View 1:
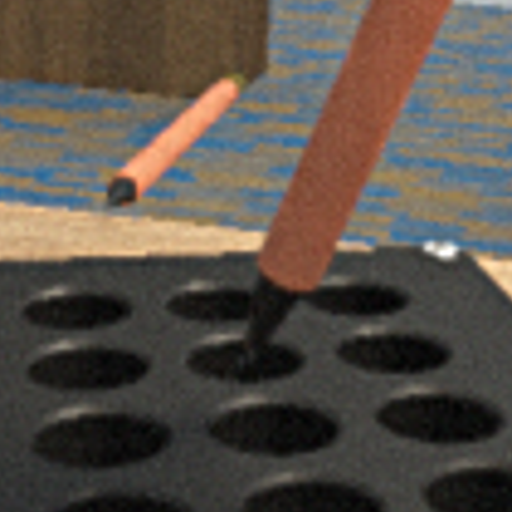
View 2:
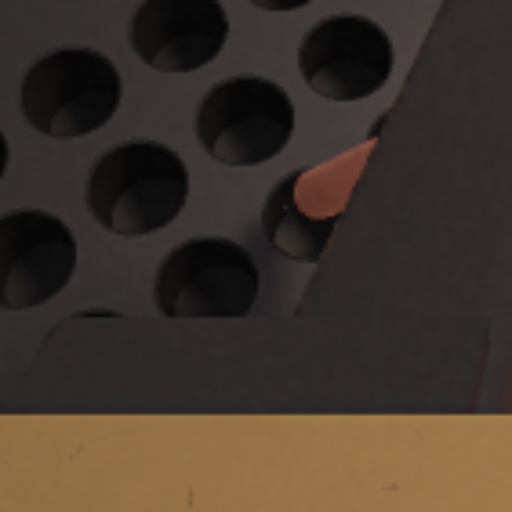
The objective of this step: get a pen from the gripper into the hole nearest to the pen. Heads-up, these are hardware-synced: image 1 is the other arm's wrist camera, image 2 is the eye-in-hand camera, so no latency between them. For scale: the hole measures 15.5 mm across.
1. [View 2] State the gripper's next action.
Swing the pen's upper end 23° left and 2° toward the top of the picture, pivoting on its lower end. Move the pen 4.0 mm right. Then slide it straight in.
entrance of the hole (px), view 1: (274, 424)
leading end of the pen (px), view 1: (243, 366)
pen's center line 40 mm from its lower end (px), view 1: (375, 78)
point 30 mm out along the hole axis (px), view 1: (283, 181)
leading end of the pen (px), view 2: (286, 208)
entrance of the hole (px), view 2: (312, 214)
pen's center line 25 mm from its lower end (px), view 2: (343, 182)
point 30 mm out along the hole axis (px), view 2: (305, 169)
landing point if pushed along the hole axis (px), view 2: (288, 217)
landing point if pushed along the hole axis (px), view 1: (242, 419)

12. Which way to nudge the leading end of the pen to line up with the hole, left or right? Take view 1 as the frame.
right

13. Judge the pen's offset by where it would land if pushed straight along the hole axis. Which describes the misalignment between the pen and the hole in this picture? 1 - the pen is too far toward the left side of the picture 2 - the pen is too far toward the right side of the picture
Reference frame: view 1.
1
